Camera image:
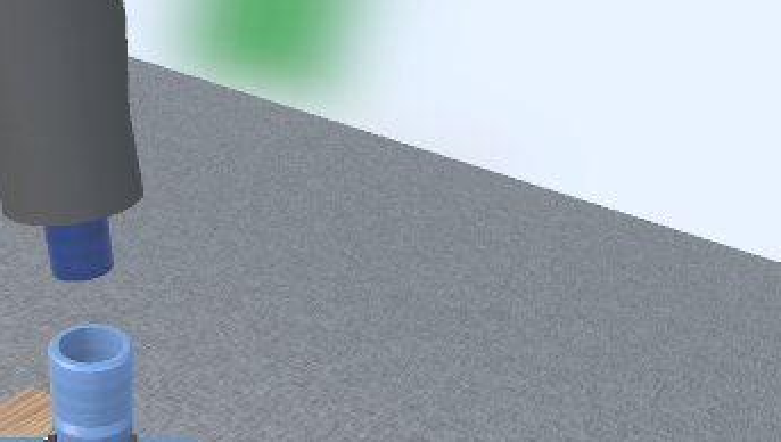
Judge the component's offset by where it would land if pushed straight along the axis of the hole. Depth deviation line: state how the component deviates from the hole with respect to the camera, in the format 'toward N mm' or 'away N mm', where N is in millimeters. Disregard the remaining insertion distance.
toward 4 mm
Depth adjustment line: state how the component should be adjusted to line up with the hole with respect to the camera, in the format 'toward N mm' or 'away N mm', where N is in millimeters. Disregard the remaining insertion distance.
away 4 mm
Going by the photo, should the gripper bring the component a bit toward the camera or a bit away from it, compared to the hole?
A bit away from the camera, 4 mm.
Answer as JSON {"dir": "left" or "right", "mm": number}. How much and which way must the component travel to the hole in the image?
{"dir": "right", "mm": 1}
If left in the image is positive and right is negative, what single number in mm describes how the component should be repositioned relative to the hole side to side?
-1 mm
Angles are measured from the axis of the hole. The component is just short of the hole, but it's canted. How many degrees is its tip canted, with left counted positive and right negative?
-6.1°
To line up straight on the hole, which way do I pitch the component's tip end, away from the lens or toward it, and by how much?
Away from the lens, 5.9°
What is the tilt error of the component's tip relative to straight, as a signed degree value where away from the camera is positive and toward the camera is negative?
-5.9°
